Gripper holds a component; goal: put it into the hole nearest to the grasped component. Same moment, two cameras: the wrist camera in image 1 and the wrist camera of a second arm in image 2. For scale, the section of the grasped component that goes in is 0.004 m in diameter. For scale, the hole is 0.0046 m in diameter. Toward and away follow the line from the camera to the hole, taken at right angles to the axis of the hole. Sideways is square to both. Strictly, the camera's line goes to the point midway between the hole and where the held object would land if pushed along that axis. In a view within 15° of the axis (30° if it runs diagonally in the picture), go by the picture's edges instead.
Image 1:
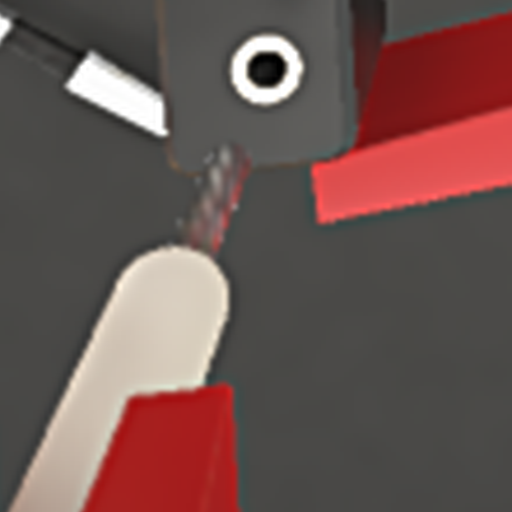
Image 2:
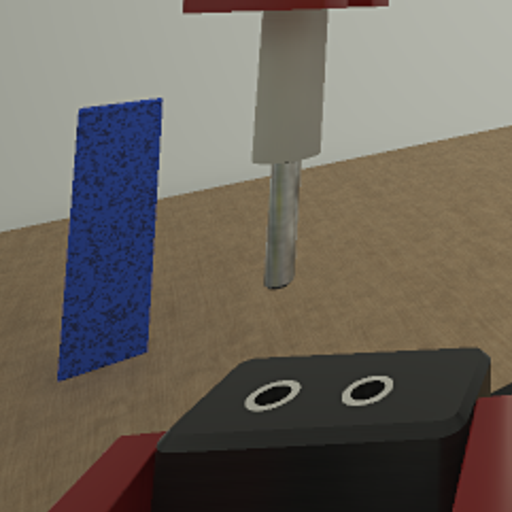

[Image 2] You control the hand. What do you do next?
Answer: It's lined up and straight, so guide it straight in.

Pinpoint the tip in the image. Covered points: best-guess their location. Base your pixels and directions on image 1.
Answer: [230, 159]

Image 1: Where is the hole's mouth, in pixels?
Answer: [266, 69]

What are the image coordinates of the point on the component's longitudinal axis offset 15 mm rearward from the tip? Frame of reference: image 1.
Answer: [182, 276]

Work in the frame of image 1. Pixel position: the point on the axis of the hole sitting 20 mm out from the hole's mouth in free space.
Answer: [213, 198]

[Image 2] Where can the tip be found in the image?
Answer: [278, 285]

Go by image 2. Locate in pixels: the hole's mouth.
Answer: [273, 395]

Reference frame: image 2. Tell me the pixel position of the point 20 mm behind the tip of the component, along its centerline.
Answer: [287, 142]

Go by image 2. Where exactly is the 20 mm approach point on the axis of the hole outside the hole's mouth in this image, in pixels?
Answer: [282, 244]

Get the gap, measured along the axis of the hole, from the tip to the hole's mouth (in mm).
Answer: 14

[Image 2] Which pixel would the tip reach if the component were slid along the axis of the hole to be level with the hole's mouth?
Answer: [272, 395]

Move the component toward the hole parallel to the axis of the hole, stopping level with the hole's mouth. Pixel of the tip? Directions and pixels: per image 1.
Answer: [267, 70]
